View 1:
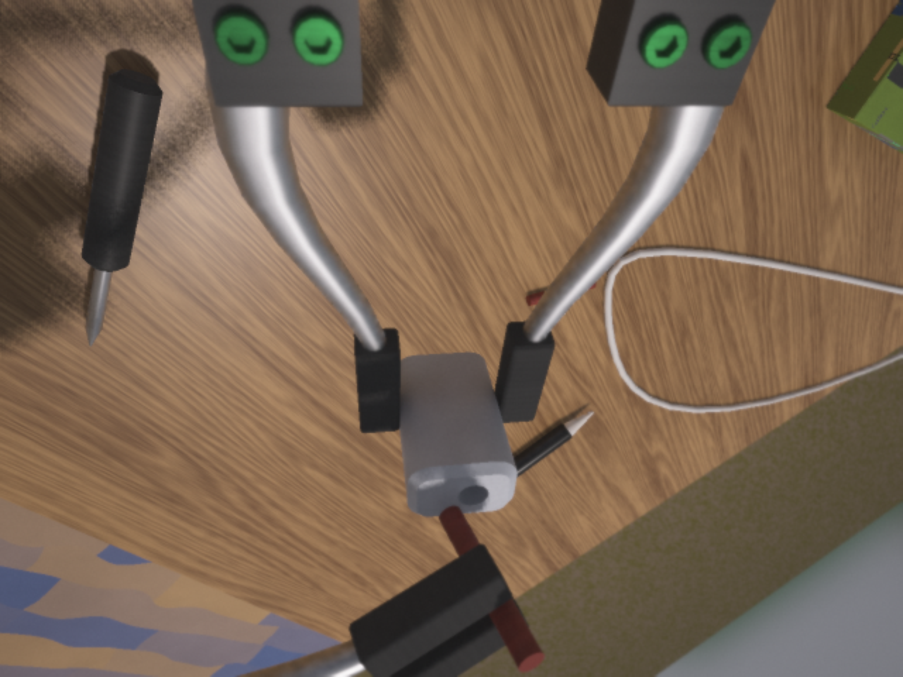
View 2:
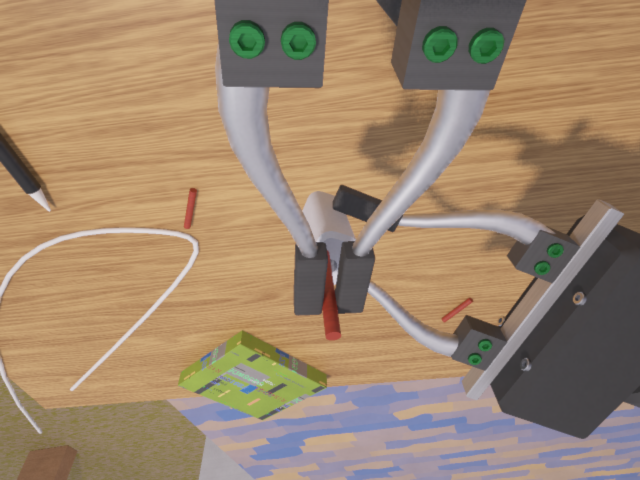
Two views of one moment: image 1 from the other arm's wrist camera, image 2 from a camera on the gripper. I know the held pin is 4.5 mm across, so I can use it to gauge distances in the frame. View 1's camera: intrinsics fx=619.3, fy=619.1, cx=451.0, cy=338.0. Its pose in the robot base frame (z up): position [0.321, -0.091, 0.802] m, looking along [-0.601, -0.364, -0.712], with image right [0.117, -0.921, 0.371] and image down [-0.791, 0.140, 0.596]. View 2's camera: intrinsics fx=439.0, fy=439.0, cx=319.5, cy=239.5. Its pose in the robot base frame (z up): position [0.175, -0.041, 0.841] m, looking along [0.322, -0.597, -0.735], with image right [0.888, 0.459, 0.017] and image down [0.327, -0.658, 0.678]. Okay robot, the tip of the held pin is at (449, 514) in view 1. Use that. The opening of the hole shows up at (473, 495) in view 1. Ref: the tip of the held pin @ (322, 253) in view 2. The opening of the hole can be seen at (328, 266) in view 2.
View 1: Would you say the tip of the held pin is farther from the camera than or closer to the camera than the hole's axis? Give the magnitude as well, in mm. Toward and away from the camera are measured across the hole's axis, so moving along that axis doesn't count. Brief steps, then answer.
View 1: leading end at (449, 514), hole at (473, 495)
View 2: leading end at (322, 253), hole at (328, 266)
Let g be the gap along the axis, d the offset away from view 1's camera, and s the offset to the right in view 1
s ≈ -5.0 mm
In view 1 it looks 2.5 mm out along the axis: 0.8 g + 0.6 d + 0.02 s = 2.5
In view 2 it looks -0.9 mm across the axis (right is positive): -0.91 d - 0.42 s = -0.9
Solving: g = 0.8 mm, d = 3.3 mm
Final answer: 3.3 mm farther
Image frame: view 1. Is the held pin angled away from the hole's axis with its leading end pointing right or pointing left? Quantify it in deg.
16° left
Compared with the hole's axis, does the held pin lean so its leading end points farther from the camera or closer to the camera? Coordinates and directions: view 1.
farther
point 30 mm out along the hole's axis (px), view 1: (507, 657)
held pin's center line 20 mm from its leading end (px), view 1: (498, 602)
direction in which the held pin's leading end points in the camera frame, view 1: [-0.40, -0.51, 0.76]
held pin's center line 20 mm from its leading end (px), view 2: (329, 304)
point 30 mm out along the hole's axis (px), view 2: (344, 326)
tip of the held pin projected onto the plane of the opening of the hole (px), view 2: (322, 252)
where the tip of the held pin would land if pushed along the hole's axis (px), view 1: (449, 511)
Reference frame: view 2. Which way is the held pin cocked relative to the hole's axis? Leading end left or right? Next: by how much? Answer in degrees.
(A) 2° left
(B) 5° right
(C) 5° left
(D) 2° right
B
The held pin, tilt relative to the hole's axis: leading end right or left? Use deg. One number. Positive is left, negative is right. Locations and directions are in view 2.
-5
